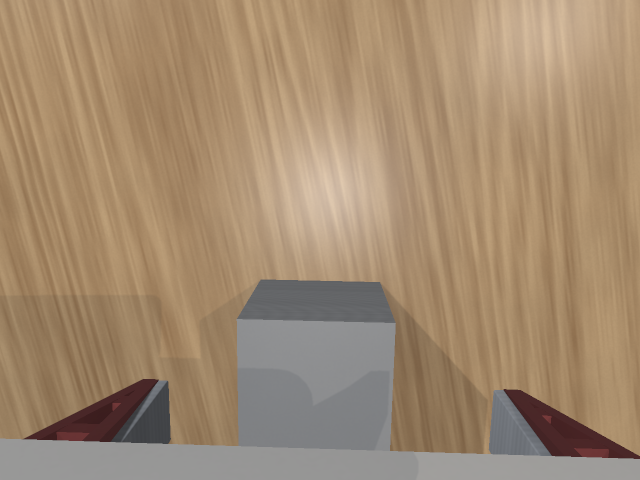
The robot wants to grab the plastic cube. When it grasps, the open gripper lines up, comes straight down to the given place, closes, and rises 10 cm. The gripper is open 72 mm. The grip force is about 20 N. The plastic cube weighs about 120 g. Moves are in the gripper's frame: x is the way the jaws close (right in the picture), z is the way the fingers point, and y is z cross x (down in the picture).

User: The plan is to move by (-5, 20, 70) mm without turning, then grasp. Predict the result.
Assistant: It's held firmly, and lifts cleanly.

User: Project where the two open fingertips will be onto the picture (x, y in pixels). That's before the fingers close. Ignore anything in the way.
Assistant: (223, 360) and (412, 366)
